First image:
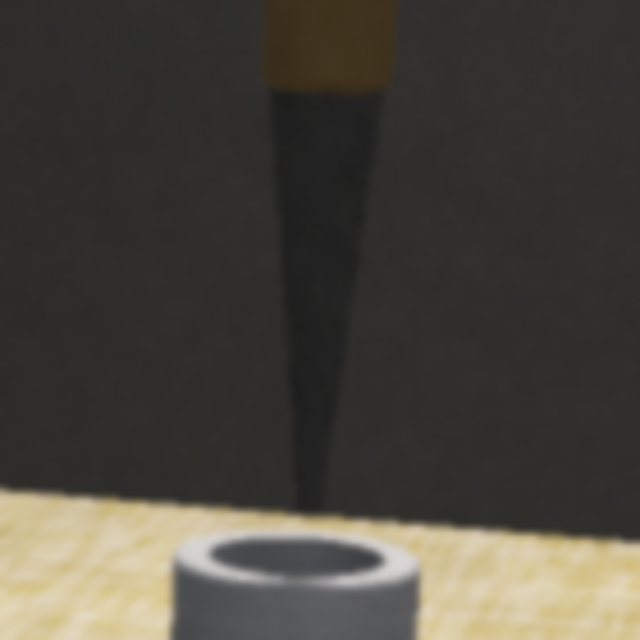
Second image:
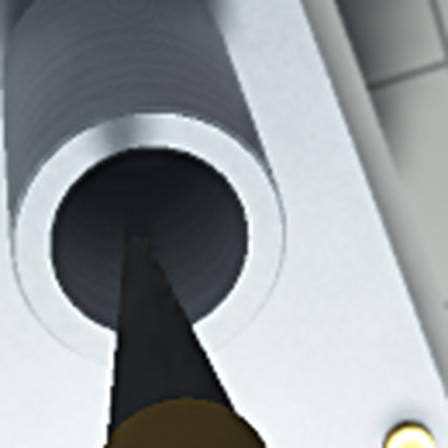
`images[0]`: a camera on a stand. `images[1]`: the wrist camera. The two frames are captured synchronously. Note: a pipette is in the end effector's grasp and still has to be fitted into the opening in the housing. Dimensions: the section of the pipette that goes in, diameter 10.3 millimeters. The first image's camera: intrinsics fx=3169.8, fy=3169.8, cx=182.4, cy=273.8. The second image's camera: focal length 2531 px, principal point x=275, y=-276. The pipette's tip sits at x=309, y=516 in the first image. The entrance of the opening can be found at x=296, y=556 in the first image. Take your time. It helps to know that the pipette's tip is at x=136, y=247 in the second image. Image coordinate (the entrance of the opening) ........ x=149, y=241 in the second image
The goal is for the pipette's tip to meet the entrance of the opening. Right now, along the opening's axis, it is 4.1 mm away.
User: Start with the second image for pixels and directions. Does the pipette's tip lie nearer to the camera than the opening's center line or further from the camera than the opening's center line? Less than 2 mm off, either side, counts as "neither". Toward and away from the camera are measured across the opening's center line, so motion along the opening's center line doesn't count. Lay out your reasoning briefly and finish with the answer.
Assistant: The second image: leading end at x=136, y=247, opening at x=149, y=241
The first image: leading end at x=309, y=516, opening at x=296, y=556
Let g be the gap along the axis, d the offset away from the second image's camera, and s the offset to the right in the second image
s ≈ -1.1 mm
In the second image it looks 0.2 mm out along the axis: 0.37 g + 0.93 d + 0.01 s = 0.2
In the first image it looks 3.7 mm out along the axis: 0.97 g + 0.23 d + 0.01 s = 3.7
Solving: g = 4.2 mm, d = -1.4 mm
=> neither
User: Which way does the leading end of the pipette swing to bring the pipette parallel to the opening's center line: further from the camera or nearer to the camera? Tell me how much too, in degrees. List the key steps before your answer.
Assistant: If it were straight, the pipette would be seen about 22° from end-on
It's seen about 23° from end-on
Its tail end leans 23 - 22 = 1° further from the camera, so its leading end points nearer to the camera
=> 1° further
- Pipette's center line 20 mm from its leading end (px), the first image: x=318, y=298
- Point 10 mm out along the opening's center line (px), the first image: x=301, y=449
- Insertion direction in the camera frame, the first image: [-0.03, 0.99, 0.14]
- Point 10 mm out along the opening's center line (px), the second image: x=159, y=288
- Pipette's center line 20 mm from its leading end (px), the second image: x=157, y=353
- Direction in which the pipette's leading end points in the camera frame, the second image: [-0.13, -0.18, 0.97]
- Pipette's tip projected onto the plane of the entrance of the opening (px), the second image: x=133, y=229
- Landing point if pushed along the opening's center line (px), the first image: x=307, y=560
